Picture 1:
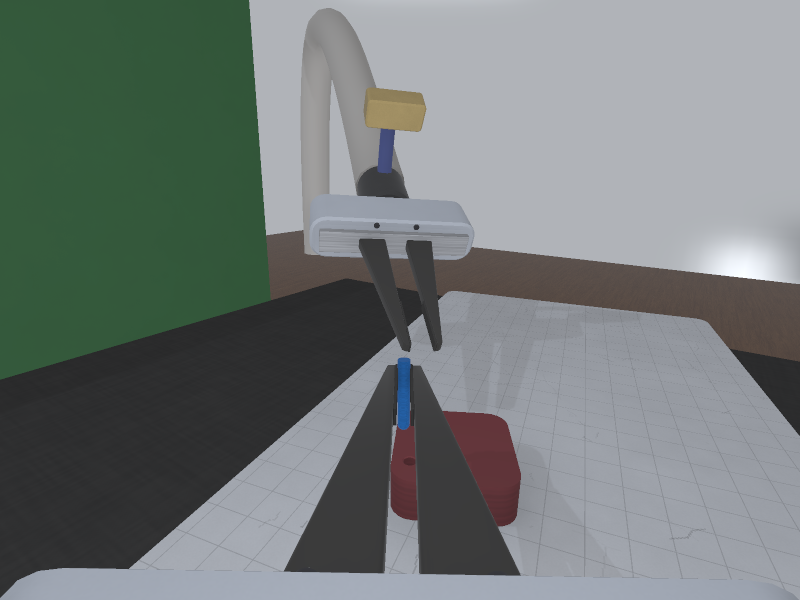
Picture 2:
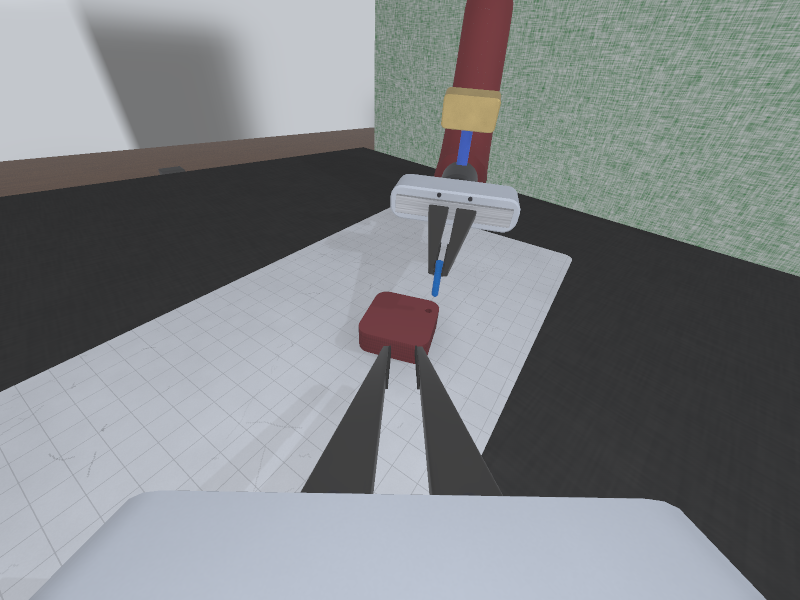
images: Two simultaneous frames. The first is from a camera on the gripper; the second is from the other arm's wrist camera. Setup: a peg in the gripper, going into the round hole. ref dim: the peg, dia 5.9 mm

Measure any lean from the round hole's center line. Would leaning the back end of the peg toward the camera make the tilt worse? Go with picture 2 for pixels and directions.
Yes
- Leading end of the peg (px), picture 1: x=403, y=428
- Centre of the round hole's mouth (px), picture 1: x=409, y=460
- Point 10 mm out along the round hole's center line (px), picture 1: x=410, y=442
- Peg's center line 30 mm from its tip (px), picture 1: x=404, y=370
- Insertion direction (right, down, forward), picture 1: [-0.01, 0.96, 0.28]
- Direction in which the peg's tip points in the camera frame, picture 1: [-0.01, 0.97, 0.24]
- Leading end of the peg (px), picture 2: x=434, y=296
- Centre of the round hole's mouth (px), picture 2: x=428, y=310
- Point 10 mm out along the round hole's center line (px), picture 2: x=429, y=301
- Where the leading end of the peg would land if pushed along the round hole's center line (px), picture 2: x=432, y=311
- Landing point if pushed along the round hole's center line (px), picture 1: x=402, y=459
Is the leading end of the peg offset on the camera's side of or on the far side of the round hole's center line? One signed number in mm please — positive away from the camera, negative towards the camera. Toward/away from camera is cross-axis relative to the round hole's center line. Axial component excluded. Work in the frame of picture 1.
0.6
